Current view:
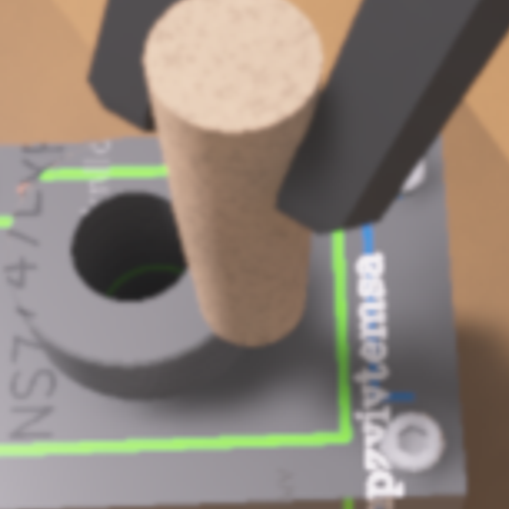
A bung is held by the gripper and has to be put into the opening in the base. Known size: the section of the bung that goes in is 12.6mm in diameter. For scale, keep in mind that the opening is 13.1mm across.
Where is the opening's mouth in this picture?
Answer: x=132, y=246

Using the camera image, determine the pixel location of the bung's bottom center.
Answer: x=252, y=298

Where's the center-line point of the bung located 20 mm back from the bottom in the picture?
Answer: x=244, y=189

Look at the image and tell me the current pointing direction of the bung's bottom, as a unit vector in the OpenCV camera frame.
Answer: [-0.03, 0.40, 0.92]

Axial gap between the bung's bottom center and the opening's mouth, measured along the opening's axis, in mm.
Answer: 3.4 mm

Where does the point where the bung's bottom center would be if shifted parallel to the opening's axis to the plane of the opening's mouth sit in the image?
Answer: x=254, y=311

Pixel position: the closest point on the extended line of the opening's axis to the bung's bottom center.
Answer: x=127, y=231

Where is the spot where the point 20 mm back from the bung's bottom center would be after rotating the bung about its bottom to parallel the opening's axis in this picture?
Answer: x=236, y=203

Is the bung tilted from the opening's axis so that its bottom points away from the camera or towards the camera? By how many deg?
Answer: 3° towards

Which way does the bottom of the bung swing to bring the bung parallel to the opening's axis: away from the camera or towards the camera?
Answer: Away

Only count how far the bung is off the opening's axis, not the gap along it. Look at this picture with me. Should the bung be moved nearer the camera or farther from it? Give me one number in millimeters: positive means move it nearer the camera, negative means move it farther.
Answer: -10.7 mm

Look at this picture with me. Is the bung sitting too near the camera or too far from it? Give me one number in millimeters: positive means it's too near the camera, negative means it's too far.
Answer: +10.7 mm
